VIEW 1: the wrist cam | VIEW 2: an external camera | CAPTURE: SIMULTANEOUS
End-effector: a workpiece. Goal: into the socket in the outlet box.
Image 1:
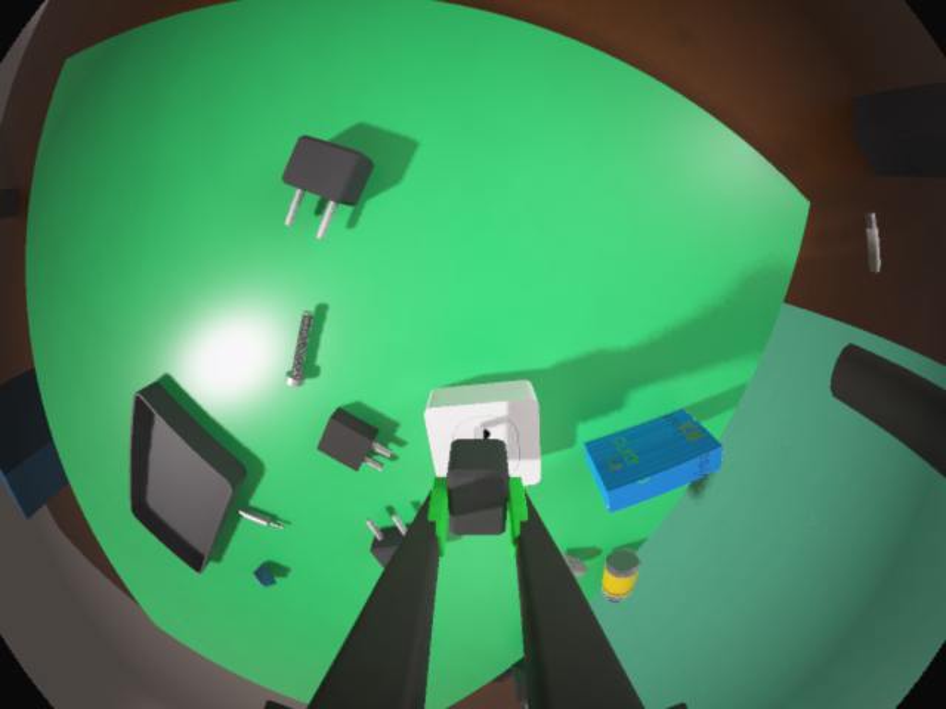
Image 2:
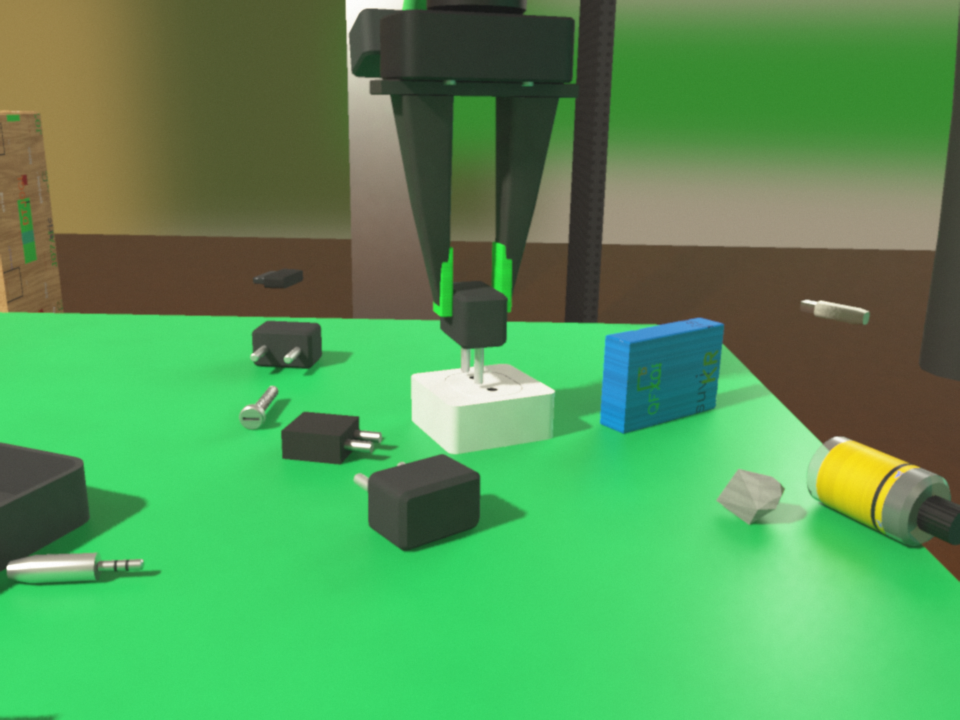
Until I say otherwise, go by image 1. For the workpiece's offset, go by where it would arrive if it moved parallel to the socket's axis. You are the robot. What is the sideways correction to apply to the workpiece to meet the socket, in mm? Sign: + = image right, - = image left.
+4.2 mm
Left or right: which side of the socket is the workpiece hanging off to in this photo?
left
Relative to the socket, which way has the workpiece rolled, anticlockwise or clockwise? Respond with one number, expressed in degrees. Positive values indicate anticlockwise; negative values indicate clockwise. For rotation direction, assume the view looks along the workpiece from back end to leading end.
-6
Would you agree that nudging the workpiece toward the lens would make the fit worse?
Yes
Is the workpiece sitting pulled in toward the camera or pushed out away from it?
Pulled in toward the camera, 4.0 mm.
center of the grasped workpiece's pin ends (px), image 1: (478, 446)
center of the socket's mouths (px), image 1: (487, 450)
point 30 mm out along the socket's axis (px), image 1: (488, 491)
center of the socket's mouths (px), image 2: (483, 383)
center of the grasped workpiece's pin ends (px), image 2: (471, 377)
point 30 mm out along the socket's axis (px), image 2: (484, 321)
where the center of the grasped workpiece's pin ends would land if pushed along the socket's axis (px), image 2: (471, 381)
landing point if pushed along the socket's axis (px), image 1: (478, 444)
